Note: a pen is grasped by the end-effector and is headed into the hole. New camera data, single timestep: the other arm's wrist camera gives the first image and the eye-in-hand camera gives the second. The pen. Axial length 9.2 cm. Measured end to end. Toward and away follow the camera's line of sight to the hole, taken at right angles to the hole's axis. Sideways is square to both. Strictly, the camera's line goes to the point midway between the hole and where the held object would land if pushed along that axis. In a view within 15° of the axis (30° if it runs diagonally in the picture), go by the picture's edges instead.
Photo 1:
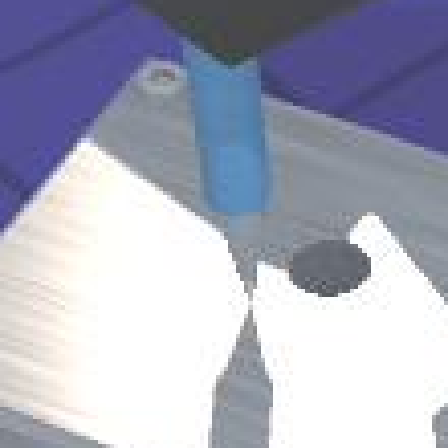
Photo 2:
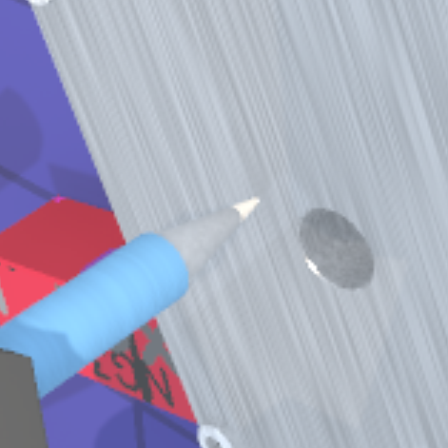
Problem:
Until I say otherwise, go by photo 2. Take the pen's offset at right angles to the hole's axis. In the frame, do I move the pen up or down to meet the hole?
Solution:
down
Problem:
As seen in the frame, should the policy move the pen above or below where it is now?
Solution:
Below
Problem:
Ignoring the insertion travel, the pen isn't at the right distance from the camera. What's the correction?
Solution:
Bring it closer to the camera.
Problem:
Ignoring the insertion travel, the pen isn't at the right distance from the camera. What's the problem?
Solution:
It's too far from the camera.
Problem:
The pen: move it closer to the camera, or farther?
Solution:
Closer
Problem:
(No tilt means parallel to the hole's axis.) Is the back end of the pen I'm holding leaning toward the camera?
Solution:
Yes.
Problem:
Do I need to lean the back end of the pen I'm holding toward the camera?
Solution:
No.
